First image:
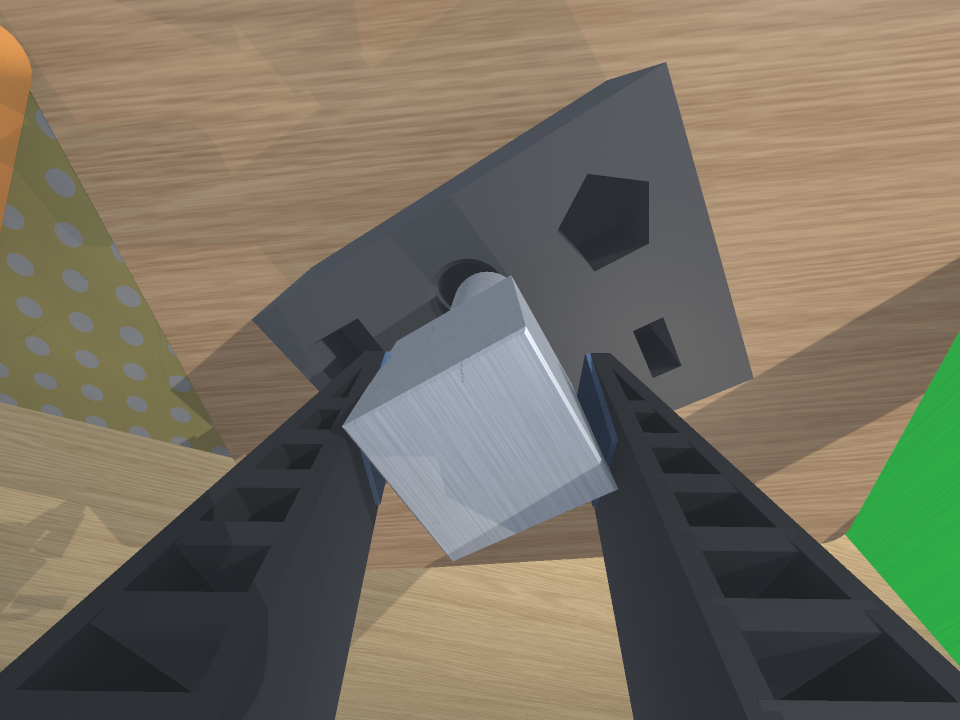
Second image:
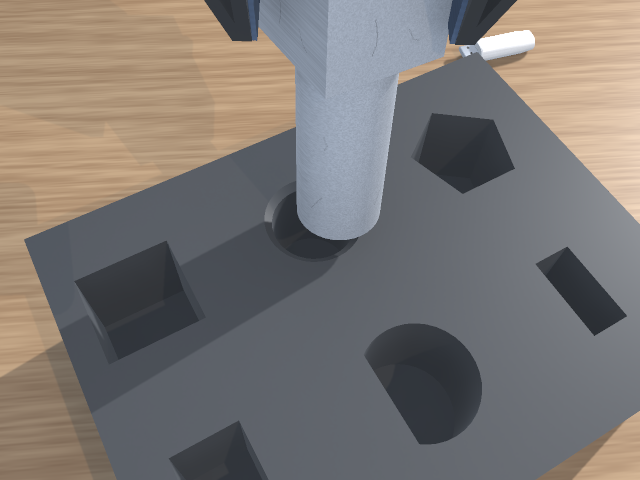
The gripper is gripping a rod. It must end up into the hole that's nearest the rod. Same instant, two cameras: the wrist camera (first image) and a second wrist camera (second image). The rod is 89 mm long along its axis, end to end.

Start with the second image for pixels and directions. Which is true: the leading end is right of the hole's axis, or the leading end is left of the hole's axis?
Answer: Right
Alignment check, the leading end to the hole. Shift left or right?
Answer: Left
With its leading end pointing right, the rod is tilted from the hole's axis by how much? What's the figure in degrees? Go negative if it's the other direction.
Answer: 1
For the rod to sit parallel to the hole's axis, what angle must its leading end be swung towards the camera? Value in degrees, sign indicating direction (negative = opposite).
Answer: -9
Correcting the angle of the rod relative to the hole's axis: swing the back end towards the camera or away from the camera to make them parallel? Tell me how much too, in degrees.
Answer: 9 degrees towards
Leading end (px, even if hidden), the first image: [487, 303]
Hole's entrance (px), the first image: [468, 297]
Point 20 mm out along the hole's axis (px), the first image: [466, 322]
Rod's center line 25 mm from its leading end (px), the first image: [486, 325]
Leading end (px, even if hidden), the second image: [338, 212]
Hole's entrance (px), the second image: [313, 218]
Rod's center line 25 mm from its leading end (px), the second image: [342, 143]
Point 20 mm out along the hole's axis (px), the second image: [315, 175]
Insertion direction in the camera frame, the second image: [-0.03, 0.51, 0.86]
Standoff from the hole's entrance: 0.0041 m
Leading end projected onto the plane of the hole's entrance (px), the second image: [337, 221]
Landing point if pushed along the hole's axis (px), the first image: [487, 299]
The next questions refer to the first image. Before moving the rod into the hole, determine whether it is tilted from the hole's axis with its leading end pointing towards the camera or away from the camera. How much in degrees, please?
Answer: 9 degrees away
